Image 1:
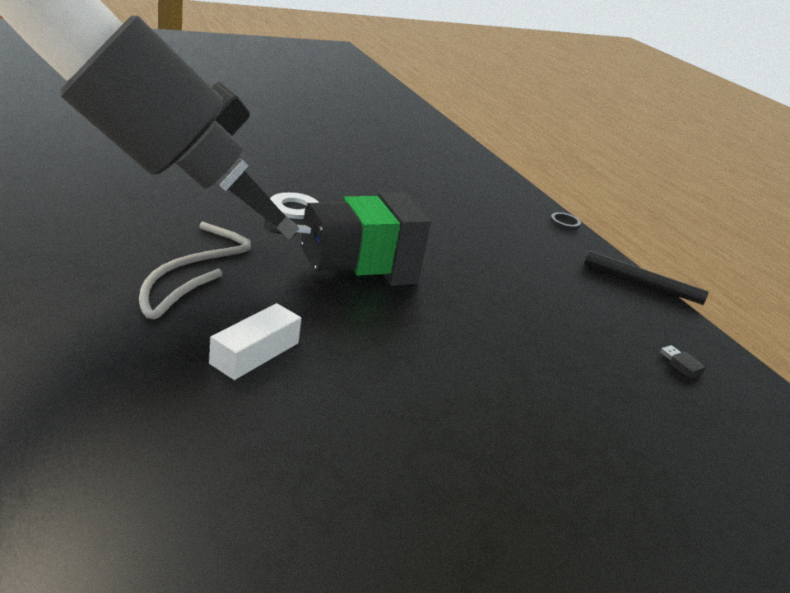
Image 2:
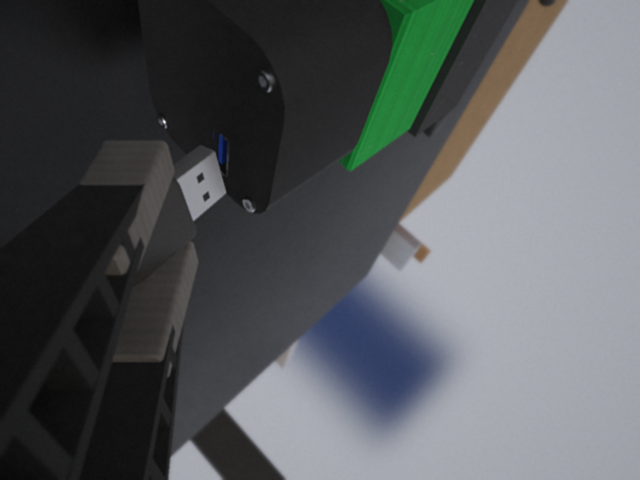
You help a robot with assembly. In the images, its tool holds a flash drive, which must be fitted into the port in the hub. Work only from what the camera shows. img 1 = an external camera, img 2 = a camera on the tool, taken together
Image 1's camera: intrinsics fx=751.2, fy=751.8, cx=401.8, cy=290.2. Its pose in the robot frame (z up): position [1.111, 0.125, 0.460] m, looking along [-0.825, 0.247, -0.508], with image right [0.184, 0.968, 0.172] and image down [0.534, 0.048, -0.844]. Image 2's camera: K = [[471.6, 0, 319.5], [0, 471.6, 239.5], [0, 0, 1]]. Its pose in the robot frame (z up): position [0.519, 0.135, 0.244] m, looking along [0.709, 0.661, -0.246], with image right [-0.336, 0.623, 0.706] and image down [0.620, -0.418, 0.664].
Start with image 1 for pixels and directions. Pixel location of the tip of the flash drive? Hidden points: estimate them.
[308, 229]
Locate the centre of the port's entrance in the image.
[316, 238]
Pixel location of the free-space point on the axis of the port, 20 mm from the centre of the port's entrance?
[291, 239]
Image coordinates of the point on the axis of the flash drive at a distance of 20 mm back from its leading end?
[283, 227]
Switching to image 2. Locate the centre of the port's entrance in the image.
[220, 153]
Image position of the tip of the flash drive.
[214, 169]
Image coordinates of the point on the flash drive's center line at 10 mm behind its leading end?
[181, 195]
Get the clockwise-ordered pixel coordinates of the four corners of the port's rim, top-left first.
[213, 128], [228, 141], [226, 176], [213, 163]
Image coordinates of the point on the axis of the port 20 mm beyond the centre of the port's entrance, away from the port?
[148, 194]
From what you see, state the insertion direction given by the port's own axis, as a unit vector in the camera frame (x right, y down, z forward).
[0.68, -0.54, 0.50]
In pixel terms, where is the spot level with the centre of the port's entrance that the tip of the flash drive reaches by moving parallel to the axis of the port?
[236, 156]
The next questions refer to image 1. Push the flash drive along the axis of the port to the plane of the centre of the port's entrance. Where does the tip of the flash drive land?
[316, 229]
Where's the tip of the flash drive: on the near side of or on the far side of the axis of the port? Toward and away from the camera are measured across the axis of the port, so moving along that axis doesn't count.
Far side
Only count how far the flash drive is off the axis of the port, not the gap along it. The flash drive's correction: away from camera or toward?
Toward the camera.
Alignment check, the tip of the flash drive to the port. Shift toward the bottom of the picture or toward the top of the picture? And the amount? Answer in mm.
6.9 mm down
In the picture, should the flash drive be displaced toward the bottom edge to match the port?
Yes
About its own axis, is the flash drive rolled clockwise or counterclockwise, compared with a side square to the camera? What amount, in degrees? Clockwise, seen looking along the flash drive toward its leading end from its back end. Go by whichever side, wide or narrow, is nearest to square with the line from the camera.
Hard to tell from this view: probably between 30 degrees clockwise and 1 degree counterclockwise. I'd look again from closer, or from another side.
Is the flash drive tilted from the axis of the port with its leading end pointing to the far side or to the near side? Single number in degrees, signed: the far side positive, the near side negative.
4
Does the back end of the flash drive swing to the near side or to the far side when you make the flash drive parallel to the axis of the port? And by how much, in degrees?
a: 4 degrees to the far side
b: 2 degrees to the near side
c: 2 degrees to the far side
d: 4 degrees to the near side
a
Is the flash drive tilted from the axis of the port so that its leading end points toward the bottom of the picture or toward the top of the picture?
Down
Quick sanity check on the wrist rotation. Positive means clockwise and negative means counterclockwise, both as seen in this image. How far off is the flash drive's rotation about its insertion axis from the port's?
-18°
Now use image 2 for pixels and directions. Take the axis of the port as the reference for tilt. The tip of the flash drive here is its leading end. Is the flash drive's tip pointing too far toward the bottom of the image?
No
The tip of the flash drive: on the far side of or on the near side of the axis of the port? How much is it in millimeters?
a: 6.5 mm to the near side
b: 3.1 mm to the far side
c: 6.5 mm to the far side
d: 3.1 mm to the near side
a
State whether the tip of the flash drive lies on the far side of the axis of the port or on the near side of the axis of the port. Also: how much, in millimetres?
6.5 mm to the near side
